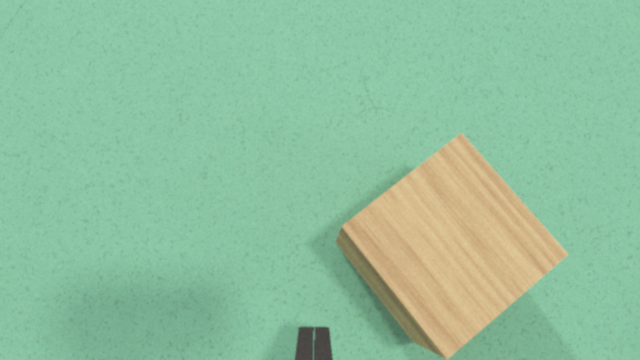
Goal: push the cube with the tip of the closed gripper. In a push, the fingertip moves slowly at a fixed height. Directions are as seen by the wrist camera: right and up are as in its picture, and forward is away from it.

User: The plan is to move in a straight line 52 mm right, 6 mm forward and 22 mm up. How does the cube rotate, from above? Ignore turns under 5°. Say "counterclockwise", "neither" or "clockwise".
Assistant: counterclockwise
